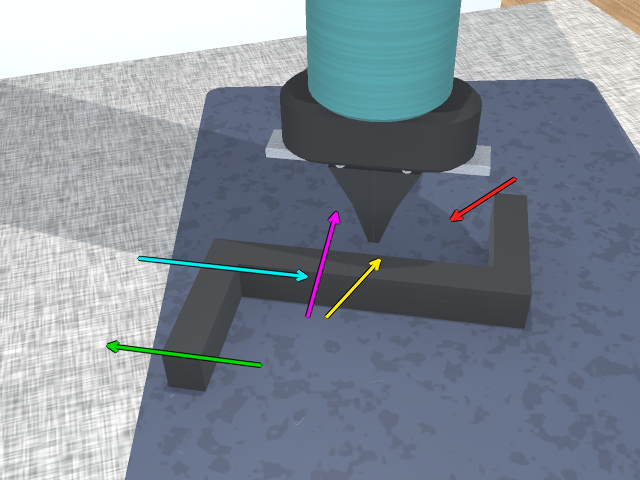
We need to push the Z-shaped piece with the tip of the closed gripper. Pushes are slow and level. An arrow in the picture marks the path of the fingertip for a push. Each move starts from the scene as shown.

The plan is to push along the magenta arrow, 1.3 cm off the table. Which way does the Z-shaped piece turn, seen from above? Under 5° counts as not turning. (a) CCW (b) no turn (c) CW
c

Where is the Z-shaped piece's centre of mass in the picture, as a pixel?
(364, 282)

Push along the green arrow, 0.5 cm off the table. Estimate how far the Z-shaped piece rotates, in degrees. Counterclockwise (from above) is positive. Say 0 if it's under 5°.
-15
